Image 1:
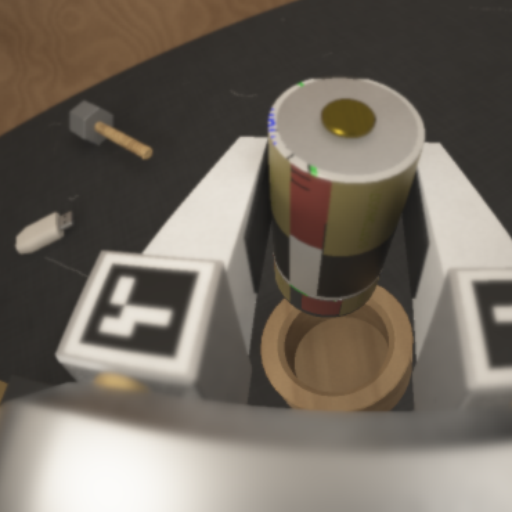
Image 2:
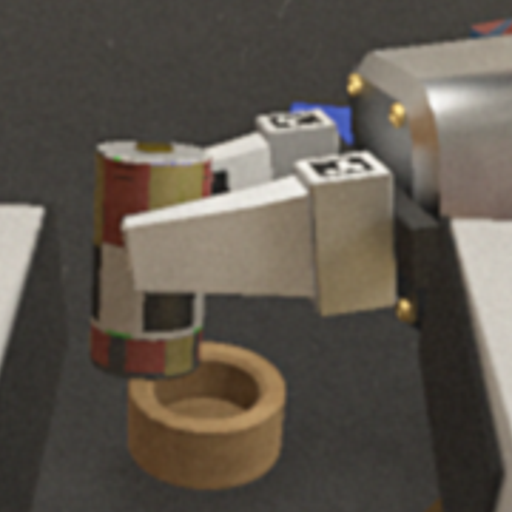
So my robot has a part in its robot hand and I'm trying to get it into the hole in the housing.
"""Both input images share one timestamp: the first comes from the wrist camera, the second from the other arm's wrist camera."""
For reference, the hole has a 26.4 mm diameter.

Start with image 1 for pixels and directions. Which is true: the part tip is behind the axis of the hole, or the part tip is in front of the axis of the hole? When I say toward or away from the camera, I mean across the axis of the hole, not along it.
behind
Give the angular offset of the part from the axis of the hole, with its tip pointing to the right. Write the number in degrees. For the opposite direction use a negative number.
-11.3
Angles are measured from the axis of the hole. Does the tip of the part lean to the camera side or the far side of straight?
It leans to the far side, by 6.6°.
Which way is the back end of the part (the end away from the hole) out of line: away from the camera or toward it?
Toward it
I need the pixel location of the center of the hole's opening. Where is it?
(335, 340)
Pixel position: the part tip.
(326, 271)
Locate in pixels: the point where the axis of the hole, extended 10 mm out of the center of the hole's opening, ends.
(329, 323)
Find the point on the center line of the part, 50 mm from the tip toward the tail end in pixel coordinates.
(347, 120)
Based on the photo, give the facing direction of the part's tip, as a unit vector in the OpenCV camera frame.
[-0.08, 0.65, 0.76]
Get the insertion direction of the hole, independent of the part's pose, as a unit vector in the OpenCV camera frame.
[0.14, 0.69, 0.71]
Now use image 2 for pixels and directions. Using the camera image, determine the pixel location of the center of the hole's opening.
(206, 384)
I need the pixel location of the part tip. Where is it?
(144, 361)
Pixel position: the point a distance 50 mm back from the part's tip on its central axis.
(154, 150)
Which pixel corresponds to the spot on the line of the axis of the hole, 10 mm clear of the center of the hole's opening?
(208, 349)
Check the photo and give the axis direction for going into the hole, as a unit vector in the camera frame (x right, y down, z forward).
[-0.05, 0.86, 0.51]
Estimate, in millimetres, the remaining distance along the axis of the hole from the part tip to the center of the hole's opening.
8.3 mm
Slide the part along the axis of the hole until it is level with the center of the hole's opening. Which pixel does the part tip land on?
(144, 390)
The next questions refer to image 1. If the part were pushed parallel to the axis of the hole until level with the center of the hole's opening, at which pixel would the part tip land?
(331, 287)
